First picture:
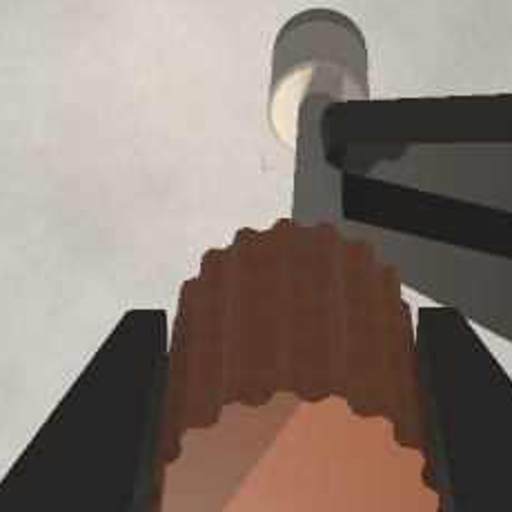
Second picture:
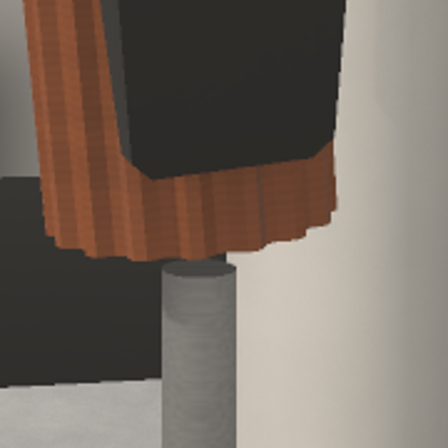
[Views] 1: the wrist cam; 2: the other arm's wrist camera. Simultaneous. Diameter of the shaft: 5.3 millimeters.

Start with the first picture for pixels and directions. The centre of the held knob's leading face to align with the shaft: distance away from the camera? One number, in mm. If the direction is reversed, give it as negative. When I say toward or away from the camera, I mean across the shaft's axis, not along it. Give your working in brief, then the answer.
The first picture: leading end at (292, 326), shaft at (315, 307)
The second picture: leading end at (191, 217), shaft at (199, 268)
Let g be the gap along the axis, d the offset away from the first picture's camera, and s the offset to the right in the first picture
s ≈ -2.0 mm
In the first picture it looks 1.6 mm out along the axis: 0.46 g + 0.89 d + 0.01 s = 1.6
In the second picture it looks 3.6 mm out along the axis: 0.97 g - 0.06 d - 0.24 s = 3.6
Solving: g = 3.2 mm, d = 0.2 mm
So: -0.2

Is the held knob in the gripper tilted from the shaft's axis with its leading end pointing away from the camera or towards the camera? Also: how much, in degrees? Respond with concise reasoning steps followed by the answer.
Leading end at (292, 326)
20 mm back along its center line: (293, 483)
If it were straight, that would be at (285, 462)
The difference has a component of 21.6 px away from the camera
At about 12.6 px/mm, that's 21.6 / 12.6 = 1.7 mm
Its rear end leans asin(1.7 / 20) = 5° that way, so its leading end points towards the camera
So: 5 degrees towards

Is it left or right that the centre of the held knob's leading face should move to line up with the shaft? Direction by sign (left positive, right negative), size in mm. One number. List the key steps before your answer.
Leading end at (292, 326), shaft at (315, 307)
Gap along the axis ≈ 3.2 mm
Pushed straight on, it lands at (293, 308)
Its miss has a component of 21.8 px left
Scale that way ≈ 11.15 px/mm
Offset = 21.8 / 11.15 = 2.0 mm
So: -2.0

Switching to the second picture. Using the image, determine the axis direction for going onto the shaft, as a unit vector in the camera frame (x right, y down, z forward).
[0.00, 0.99, 0.14]

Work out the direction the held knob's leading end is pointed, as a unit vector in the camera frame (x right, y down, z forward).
[0.08, 0.98, 0.19]

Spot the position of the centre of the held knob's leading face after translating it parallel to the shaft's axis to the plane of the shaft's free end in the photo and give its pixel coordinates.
(191, 261)

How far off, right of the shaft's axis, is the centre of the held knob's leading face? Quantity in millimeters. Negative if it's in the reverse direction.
-0.5
